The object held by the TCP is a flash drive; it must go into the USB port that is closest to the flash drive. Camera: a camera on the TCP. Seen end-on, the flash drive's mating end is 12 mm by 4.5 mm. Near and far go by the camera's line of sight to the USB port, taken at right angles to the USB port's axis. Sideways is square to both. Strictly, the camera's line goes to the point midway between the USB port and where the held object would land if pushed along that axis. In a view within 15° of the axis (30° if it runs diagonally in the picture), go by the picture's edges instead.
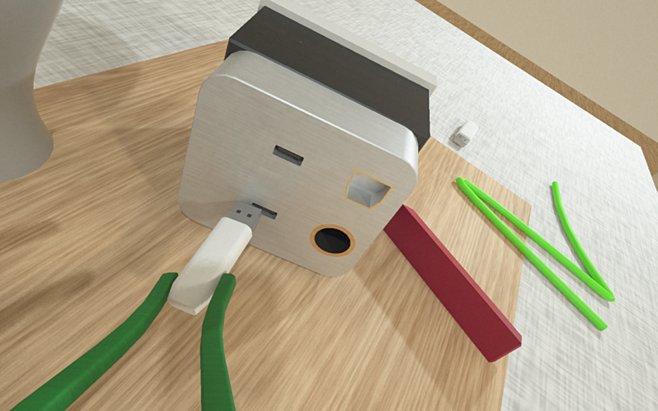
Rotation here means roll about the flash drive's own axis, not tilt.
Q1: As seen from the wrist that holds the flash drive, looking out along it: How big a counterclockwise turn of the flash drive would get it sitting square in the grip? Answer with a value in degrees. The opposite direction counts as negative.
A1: 8

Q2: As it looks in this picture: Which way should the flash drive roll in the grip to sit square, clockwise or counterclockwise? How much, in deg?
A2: Counterclockwise, 8°

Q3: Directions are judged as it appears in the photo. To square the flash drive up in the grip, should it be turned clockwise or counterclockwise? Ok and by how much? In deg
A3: Counterclockwise, 8°
